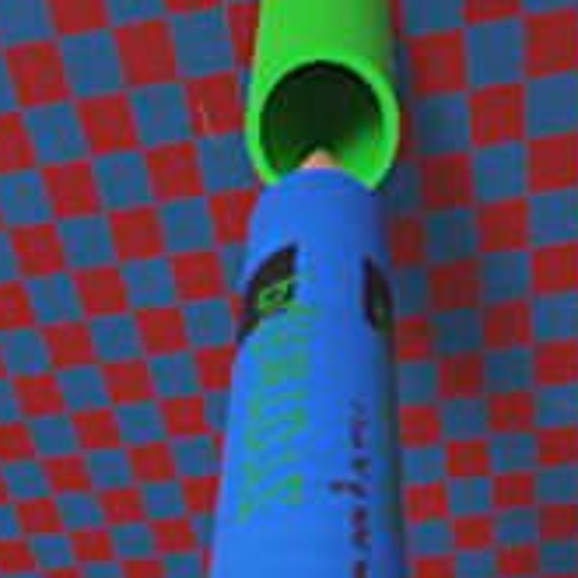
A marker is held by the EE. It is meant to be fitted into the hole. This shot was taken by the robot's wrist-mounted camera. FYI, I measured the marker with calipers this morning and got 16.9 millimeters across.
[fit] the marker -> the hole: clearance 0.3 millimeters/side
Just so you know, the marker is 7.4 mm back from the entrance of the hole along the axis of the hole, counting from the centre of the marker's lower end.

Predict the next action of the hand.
It's lined up and straight, so guide it straight in.
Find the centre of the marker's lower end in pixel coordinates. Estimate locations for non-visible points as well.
(321, 154)
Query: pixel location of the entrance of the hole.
(321, 131)
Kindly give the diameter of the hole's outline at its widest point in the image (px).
136 px
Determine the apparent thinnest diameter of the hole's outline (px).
126 px
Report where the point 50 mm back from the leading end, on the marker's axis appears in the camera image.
(316, 339)
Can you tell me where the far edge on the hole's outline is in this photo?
(320, 196)
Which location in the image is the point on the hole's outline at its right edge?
(385, 132)
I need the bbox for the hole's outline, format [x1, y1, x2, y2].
[258, 60, 385, 196]
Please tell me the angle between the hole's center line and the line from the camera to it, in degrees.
20°
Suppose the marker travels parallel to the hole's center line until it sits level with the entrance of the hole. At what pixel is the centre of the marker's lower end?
(321, 132)
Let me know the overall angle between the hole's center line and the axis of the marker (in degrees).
0°
